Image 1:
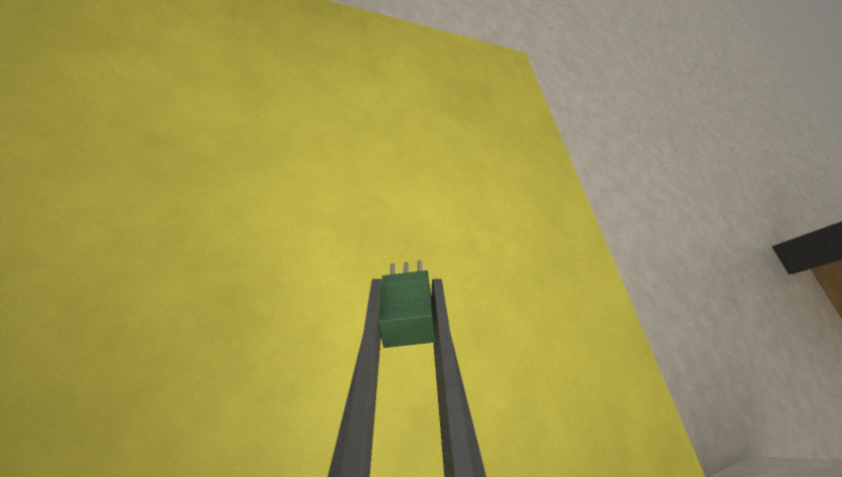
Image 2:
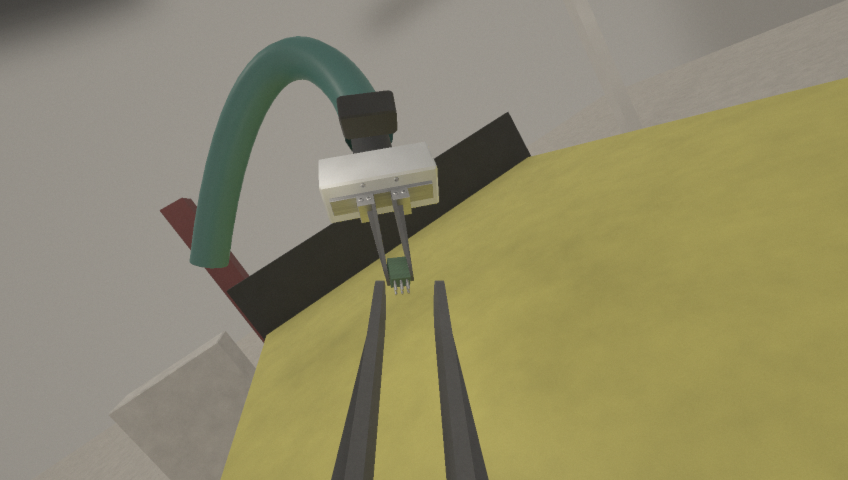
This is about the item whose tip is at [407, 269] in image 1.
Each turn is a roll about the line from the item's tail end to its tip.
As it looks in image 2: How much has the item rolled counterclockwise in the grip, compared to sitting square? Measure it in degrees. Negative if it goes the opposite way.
-7.7
